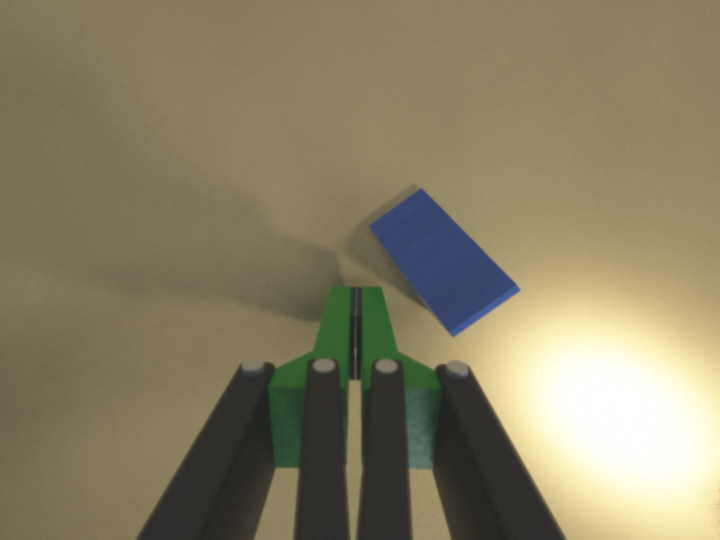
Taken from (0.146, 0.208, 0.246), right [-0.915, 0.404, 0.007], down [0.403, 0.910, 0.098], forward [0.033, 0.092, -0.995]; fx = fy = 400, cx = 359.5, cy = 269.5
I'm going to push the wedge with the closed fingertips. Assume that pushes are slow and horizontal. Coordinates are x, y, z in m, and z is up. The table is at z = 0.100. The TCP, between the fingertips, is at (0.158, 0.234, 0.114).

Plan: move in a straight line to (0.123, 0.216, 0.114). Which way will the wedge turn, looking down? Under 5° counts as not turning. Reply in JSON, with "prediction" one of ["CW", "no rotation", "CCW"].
{"prediction": "CW"}

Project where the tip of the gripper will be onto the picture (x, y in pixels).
(430, 225)
